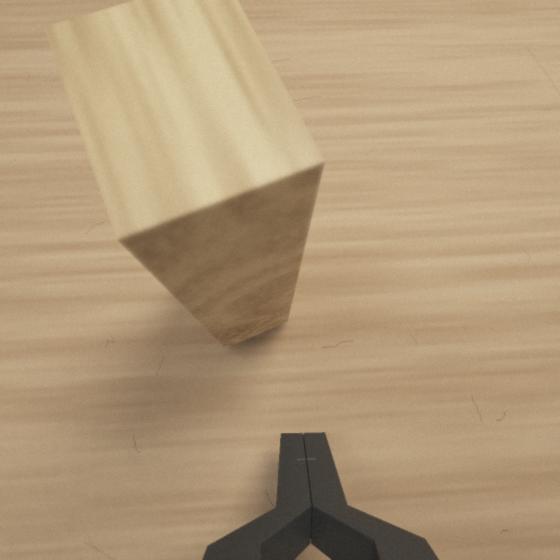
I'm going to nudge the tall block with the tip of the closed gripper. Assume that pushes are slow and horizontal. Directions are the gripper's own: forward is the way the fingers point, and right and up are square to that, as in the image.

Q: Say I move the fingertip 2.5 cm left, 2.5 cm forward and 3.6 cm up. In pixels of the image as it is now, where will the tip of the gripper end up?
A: (228, 317)

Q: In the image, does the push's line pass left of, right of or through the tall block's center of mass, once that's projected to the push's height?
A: Left of it

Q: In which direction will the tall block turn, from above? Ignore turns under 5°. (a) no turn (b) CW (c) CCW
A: b

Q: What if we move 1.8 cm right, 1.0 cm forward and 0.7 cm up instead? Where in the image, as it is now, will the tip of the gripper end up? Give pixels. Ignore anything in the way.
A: (353, 408)
